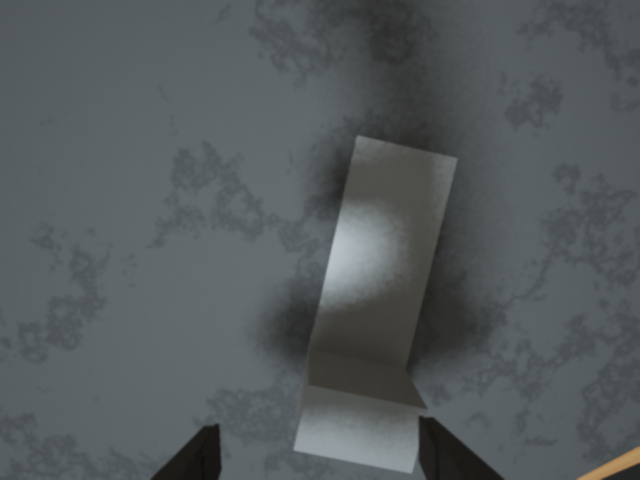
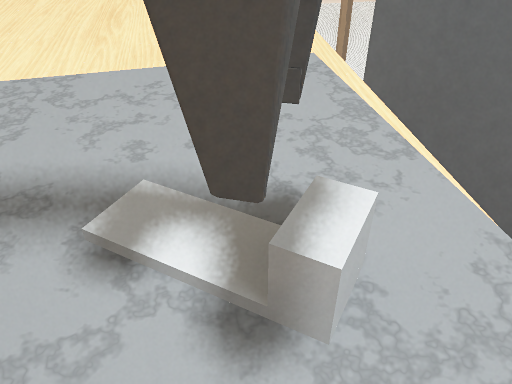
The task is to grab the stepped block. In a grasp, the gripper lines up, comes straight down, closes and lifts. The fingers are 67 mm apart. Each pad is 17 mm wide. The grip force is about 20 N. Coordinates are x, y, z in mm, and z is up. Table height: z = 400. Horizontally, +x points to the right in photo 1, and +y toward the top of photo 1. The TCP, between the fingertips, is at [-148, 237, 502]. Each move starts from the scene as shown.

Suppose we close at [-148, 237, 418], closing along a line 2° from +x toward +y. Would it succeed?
No

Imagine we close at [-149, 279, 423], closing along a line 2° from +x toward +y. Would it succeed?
No

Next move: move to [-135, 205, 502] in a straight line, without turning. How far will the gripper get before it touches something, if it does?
All the way

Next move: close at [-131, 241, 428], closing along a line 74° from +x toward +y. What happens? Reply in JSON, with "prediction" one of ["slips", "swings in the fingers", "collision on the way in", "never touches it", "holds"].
{"prediction": "collision on the way in"}

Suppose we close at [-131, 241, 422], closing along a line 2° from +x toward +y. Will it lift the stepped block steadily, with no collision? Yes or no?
No

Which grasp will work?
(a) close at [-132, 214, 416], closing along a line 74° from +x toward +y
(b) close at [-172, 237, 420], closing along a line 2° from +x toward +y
(a)

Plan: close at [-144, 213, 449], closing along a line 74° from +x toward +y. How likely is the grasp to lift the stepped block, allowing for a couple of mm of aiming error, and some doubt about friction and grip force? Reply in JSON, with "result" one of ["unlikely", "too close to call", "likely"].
{"result": "likely"}

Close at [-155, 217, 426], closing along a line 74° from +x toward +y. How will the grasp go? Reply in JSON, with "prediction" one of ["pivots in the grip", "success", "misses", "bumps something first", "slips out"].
{"prediction": "success"}

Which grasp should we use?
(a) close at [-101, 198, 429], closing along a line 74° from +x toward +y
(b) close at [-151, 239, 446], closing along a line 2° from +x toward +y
(a)

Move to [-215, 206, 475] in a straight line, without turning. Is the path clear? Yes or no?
Yes
